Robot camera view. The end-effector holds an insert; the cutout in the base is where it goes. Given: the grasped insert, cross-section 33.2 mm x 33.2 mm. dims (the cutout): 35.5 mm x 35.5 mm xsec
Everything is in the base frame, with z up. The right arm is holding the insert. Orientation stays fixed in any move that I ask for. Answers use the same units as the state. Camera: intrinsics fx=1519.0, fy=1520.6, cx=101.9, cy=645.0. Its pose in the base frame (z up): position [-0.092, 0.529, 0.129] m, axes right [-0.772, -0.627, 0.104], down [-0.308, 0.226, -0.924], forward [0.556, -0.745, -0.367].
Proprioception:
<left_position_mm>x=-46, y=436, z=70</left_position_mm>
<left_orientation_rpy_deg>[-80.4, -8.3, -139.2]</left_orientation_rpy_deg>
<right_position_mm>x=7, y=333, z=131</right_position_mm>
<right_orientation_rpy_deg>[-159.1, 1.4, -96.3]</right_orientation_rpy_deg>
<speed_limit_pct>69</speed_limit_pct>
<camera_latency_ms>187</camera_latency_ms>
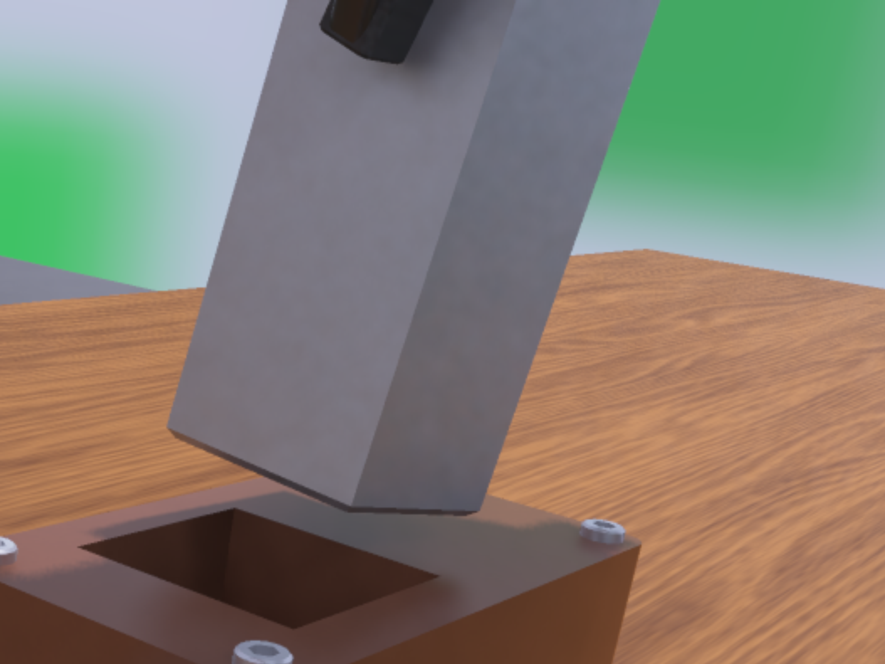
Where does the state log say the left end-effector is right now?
x=-46, y=436, z=70

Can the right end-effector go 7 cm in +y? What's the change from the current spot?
x=0, y=70, z=0

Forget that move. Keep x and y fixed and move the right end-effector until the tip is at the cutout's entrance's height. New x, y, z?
x=7, y=333, z=122
